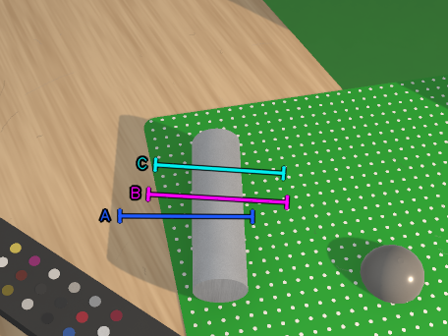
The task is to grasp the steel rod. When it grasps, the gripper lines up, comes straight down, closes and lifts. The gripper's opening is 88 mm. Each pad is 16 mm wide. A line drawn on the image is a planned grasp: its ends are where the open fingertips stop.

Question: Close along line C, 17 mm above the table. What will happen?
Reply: It swings in the fingers, since they grip too far from its center of mass.
